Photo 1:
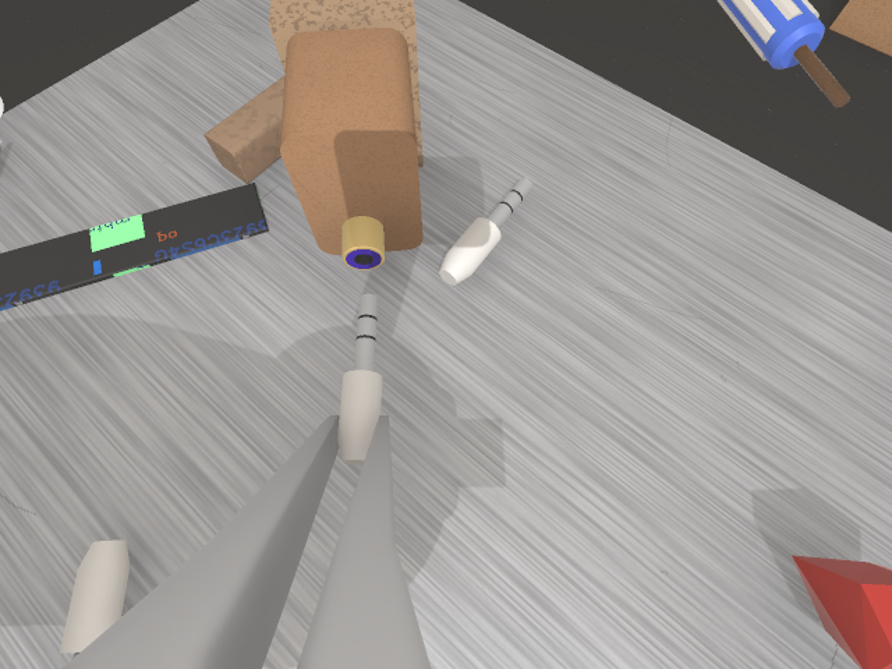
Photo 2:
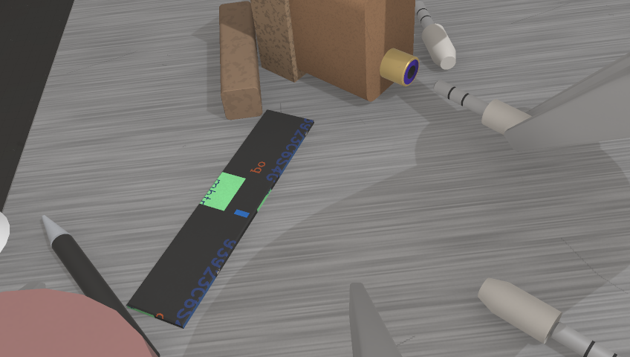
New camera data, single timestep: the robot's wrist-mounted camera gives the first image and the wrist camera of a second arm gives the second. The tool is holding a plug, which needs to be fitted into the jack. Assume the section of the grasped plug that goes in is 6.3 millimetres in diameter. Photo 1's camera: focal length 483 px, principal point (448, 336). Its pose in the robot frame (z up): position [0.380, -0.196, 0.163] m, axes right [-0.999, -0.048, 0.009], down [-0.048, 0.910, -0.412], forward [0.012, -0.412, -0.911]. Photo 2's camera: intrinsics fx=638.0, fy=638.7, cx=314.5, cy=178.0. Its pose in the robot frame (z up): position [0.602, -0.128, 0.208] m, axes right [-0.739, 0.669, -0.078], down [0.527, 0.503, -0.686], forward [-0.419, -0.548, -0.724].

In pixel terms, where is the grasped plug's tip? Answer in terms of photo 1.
(369, 295)
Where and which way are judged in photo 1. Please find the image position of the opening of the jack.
(363, 259)
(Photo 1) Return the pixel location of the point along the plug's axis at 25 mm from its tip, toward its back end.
(364, 362)
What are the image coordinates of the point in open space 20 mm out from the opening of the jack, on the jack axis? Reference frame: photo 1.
(365, 309)
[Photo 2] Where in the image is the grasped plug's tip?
(436, 85)
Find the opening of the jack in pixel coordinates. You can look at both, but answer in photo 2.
(411, 72)
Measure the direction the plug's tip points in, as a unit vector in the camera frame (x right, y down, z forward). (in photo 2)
[-0.70, -0.48, 0.53]
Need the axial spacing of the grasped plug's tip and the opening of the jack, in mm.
13
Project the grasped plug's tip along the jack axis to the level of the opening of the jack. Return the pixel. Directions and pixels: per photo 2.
(412, 75)
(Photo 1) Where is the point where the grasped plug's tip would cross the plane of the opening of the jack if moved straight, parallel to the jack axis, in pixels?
(368, 263)
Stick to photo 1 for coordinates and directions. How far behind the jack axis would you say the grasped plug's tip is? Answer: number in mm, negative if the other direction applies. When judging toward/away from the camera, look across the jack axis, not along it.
3
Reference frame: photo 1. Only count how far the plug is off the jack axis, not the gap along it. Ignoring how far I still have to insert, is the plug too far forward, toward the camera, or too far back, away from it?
It's too far back.
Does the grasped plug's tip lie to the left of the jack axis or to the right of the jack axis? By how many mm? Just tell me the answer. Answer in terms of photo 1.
2 mm right
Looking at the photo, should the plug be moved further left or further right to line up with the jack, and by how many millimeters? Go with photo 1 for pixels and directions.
Further left, 2 mm
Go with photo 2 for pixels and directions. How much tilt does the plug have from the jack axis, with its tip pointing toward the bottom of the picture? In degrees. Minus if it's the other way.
-3.6
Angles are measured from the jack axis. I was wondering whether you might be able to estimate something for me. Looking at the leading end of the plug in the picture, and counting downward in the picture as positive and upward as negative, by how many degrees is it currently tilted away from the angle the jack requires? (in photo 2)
-3.6°
